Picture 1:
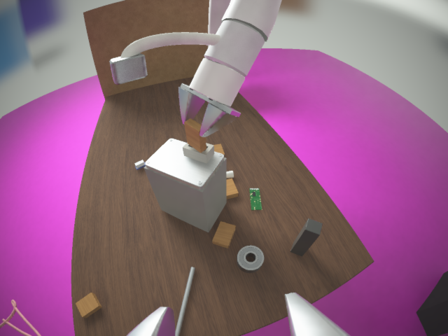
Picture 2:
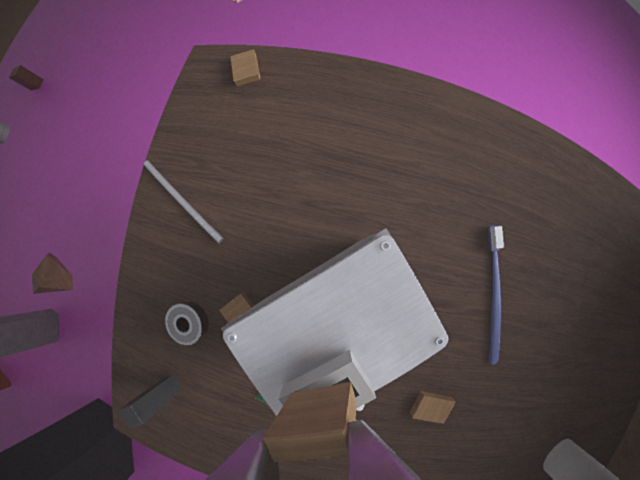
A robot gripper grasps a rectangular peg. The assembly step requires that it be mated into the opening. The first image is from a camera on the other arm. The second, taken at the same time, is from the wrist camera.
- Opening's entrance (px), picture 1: [198, 146]
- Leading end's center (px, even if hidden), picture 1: [196, 146]
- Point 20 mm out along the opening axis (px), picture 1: [196, 135]
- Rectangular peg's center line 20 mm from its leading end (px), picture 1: [195, 136]
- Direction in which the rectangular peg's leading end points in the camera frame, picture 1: [-0.02, 0.61, 0.79]
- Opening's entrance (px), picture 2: [327, 400]
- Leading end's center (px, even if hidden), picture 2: [323, 397]
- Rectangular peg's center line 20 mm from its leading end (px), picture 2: [316, 418]
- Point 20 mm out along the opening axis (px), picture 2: [326, 423]
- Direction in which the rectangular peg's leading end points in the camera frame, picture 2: [0.19, 0.09, 0.98]
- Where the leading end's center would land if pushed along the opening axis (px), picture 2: [323, 395]
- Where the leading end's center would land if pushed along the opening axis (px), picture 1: [196, 147]
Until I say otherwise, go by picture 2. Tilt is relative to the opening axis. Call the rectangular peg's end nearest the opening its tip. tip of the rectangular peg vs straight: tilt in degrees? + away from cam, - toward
+2.3°
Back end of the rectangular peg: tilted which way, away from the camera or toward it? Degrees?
Toward the camera, 2.3°
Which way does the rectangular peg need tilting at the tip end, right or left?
Left
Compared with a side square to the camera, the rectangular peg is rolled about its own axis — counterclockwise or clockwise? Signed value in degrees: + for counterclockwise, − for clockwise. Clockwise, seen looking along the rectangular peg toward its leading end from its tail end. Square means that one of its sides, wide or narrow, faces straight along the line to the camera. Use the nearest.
30.2
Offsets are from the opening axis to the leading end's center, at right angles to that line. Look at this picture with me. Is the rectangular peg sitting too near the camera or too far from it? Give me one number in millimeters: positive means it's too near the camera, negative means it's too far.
+2.4 mm
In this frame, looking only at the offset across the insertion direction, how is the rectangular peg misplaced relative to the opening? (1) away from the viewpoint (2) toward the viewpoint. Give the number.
2
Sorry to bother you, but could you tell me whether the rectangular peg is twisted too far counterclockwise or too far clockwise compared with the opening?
Clockwise
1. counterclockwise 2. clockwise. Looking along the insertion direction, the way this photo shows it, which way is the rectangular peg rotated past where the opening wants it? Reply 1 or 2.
2
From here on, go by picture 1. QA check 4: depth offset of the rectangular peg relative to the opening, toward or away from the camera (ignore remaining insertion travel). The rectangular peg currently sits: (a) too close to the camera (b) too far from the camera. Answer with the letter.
a
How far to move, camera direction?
2.3 mm away from the camera.
